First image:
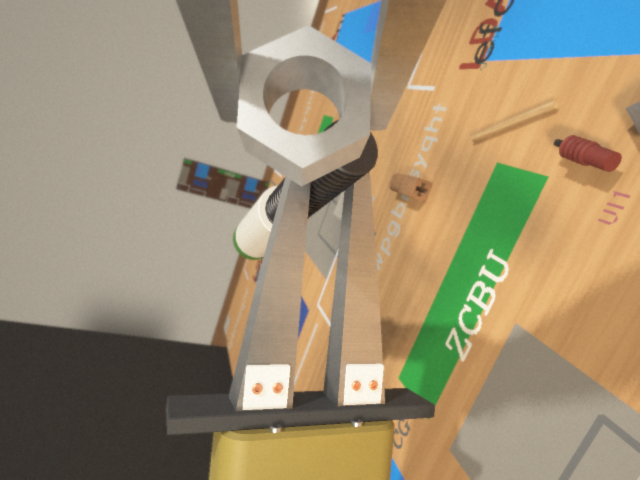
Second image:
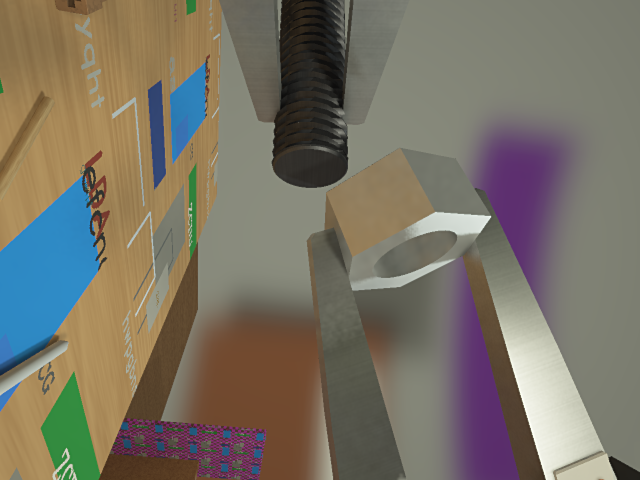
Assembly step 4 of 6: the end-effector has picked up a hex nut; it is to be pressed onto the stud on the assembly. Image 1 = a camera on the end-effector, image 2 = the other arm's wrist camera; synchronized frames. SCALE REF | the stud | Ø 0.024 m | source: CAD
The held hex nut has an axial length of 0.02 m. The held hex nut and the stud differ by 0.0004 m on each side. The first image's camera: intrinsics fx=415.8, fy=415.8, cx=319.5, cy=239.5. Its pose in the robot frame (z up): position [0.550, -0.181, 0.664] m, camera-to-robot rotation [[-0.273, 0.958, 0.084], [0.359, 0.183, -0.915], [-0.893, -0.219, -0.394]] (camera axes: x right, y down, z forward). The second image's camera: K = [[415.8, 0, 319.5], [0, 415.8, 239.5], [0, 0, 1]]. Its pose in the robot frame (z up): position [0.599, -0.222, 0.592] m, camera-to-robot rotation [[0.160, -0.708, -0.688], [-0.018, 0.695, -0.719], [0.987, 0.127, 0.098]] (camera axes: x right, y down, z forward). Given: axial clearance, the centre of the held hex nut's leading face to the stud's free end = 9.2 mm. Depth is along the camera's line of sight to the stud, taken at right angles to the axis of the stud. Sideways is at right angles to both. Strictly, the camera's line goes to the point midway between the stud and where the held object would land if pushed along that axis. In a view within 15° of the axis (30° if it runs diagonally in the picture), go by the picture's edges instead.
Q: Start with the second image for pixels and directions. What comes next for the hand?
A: Swing the hex nut's rear end 19° to the left and 4° further from the camera, pivoting on its leading end. Move the hex nut 2.26 cm to the left and 0.20 cm nearer to the camera. Then guide it straight on.
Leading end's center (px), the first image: (304, 123)
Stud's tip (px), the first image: (352, 145)
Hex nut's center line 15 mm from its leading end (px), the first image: (305, 103)
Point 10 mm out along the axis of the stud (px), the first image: (364, 134)
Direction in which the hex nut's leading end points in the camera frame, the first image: [-0.05, 0.13, 0.99]
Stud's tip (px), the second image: (310, 170)
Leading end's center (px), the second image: (386, 197)
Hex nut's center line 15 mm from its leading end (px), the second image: (406, 239)
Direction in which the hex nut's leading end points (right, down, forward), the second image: [-0.31, -0.83, 0.46]
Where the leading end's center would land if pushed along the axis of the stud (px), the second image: (384, 171)
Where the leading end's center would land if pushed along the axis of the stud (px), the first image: (295, 135)
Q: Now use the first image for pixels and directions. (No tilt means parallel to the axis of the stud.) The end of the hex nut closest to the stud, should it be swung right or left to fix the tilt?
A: It should be swung left.
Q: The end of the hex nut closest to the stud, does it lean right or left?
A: It leans right.
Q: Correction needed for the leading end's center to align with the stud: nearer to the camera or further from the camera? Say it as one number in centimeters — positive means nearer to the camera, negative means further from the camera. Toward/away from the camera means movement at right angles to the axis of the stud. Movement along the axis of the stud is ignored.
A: -1.37
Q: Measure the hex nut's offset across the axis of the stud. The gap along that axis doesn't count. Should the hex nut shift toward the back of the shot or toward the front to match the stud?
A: Toward the back
